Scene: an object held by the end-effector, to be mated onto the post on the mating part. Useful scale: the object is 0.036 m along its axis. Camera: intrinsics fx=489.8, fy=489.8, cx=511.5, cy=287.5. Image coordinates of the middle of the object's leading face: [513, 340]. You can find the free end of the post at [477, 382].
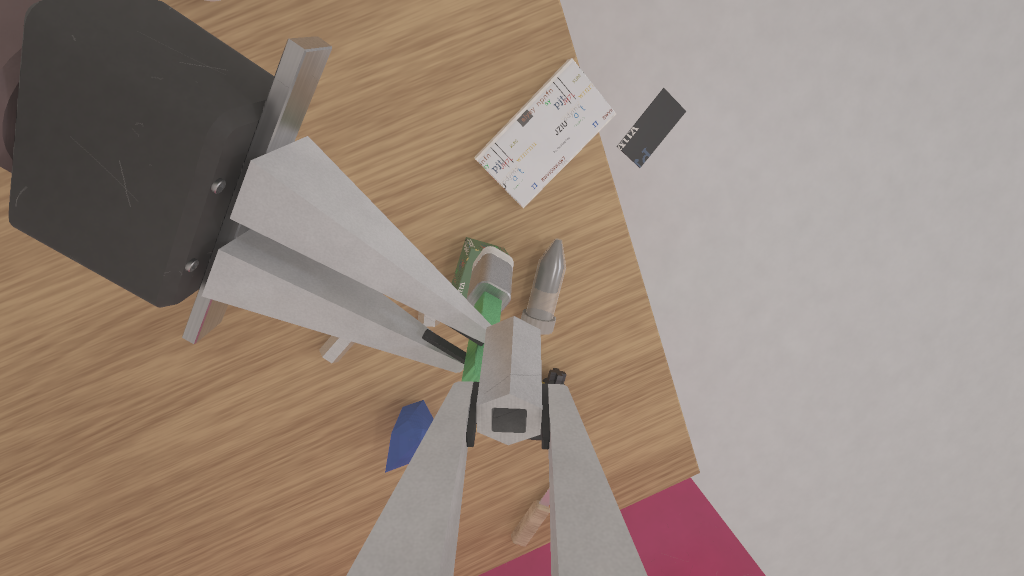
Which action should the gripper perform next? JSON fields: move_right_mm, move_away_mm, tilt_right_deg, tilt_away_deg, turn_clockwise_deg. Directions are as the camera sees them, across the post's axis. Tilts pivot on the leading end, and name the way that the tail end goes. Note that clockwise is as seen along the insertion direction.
{"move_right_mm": -11.0, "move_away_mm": 21.8, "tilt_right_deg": 0, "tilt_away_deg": 0, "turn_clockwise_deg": 32}
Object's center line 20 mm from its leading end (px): [510, 381]
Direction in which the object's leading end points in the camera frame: [0.04, -0.55, 0.84]
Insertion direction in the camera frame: [0.03, -0.54, 0.84]
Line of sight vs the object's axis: 39°
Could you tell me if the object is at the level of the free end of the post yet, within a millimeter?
Yes
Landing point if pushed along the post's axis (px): [513, 339]
